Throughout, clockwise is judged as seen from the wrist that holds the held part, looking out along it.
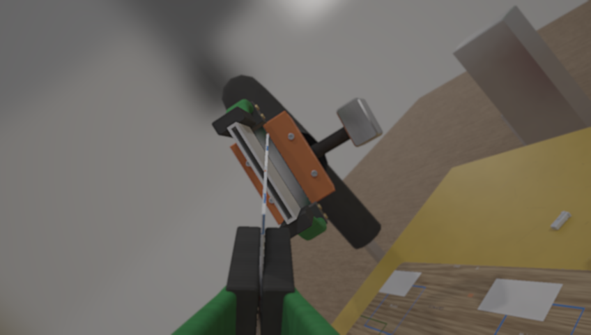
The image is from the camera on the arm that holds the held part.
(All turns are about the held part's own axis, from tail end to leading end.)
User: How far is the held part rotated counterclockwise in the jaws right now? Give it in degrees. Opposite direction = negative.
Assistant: 0
